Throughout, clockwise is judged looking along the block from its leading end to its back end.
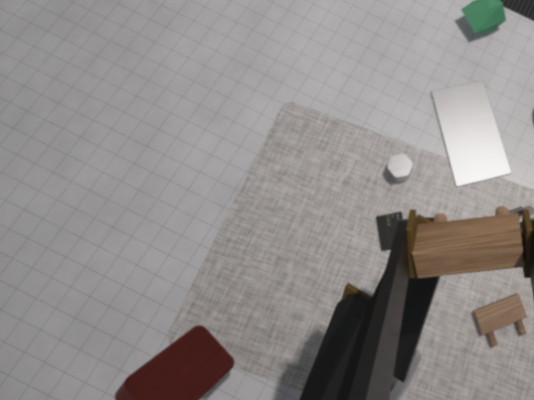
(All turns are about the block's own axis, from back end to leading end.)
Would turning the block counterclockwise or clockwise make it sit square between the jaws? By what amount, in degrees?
9 degrees counterclockwise

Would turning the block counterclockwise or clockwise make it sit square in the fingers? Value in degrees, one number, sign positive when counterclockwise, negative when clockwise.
9
